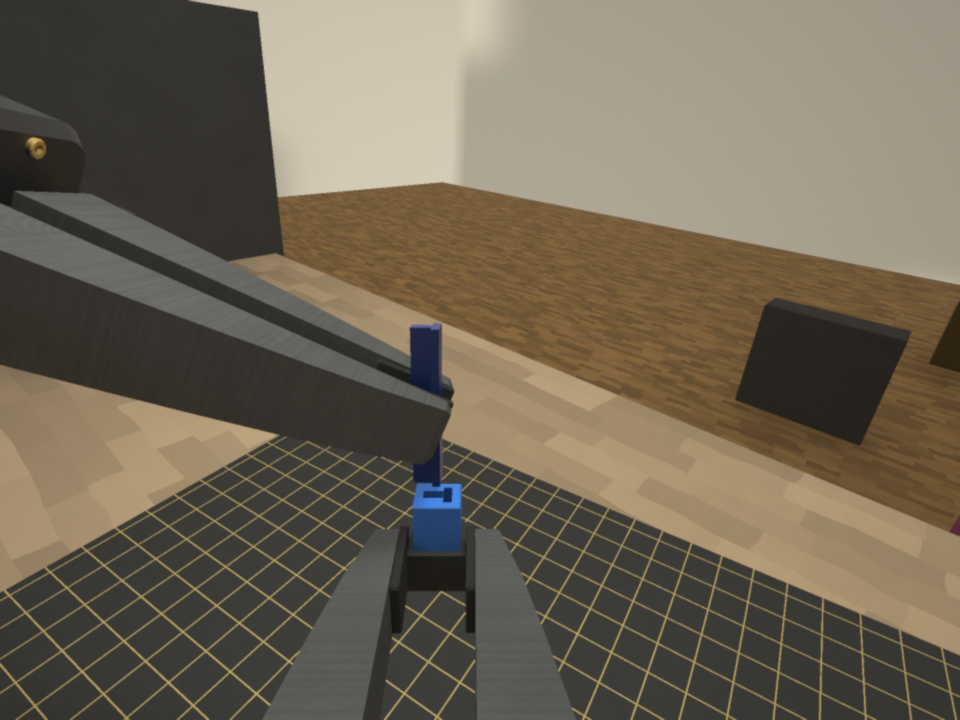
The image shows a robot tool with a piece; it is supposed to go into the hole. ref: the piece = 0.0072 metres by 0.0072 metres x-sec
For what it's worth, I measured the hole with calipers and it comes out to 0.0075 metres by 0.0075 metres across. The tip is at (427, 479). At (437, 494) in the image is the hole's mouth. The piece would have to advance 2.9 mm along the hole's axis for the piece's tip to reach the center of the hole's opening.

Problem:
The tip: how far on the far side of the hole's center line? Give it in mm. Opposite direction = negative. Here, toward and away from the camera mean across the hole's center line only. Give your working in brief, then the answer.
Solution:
Tip at (427, 479), hole at (437, 494)
Gap along the axis ≈ 2.9 mm
Pushed straight in, it lands at (428, 489)
Its miss has a component of 5.1 px away from the camera
Scale that way ≈ 1.96 px/mm
Offset = 5.1 / 1.96 = 2.6 mm
Answer: 2.6
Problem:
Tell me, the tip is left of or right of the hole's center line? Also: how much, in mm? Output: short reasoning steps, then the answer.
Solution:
Tip at (427, 479), hole at (437, 494)
Gap along the axis ≈ 2.9 mm
Pushed straight in, it lands at (428, 489)
Its miss has a component of 9.7 px left
Scale that way ≈ 3.83 px/mm
Offset = 9.7 / 3.83 = 2.5 mm
Answer: 2.5 mm left
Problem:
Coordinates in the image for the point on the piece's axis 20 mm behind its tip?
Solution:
(426, 408)
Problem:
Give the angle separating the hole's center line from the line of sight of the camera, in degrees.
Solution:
60
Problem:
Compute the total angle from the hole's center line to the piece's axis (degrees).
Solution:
0
